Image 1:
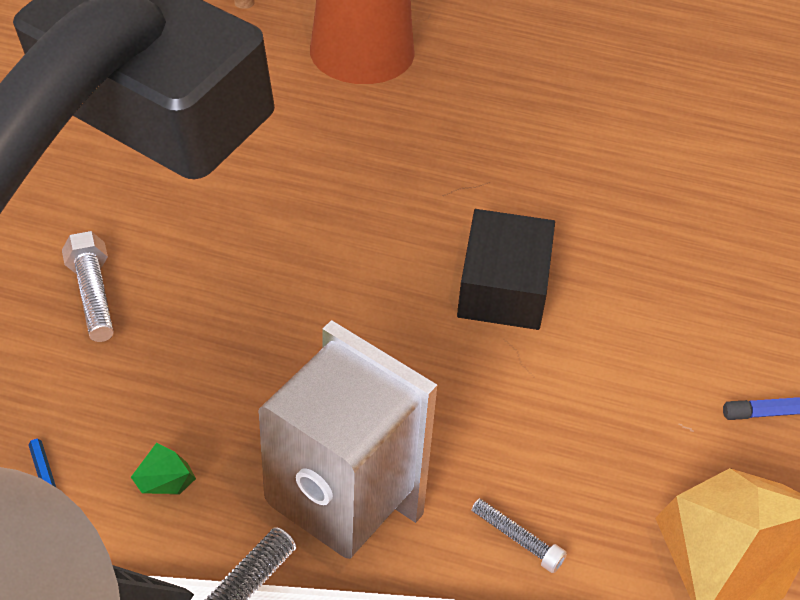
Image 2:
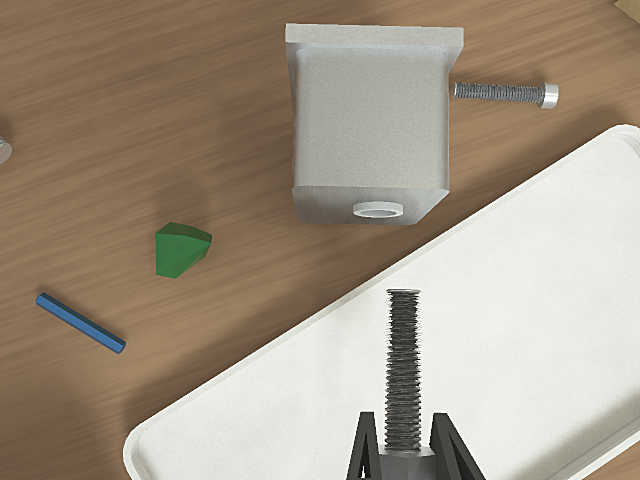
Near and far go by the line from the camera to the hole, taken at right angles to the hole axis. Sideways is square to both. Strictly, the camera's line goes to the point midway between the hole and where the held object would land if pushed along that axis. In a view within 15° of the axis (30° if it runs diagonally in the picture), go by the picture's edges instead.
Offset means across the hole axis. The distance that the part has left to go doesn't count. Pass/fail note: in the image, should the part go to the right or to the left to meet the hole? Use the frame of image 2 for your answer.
To the left
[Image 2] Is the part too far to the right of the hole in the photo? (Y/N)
Y
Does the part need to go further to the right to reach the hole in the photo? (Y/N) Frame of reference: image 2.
N
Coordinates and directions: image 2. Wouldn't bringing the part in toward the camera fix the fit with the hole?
No
